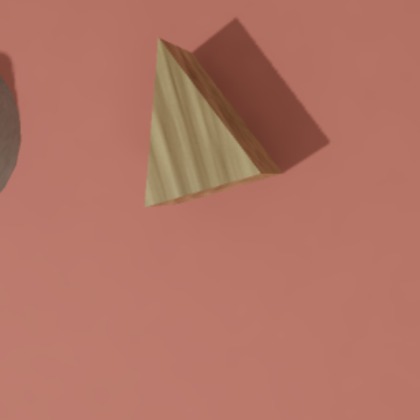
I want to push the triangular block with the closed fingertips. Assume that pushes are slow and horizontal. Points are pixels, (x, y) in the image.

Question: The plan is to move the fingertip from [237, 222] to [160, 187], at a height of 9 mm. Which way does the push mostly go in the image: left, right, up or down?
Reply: left

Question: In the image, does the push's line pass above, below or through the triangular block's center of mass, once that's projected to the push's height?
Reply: Below it

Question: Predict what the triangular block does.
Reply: It slides, and turns clockwise by about 25° (seen from above).
